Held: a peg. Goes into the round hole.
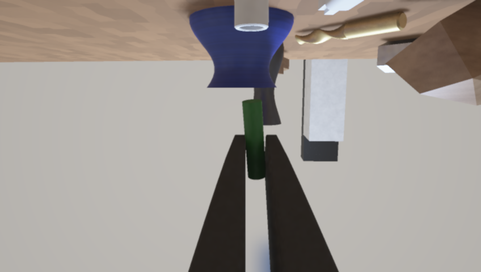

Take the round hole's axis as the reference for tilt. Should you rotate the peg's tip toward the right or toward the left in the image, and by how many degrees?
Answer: Toward the right, 4°
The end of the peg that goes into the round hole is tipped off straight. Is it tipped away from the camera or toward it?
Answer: toward
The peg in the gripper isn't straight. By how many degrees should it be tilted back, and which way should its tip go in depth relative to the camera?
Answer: 8°, tip away from the camera
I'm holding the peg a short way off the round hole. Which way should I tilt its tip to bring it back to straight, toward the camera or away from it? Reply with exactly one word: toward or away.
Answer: away
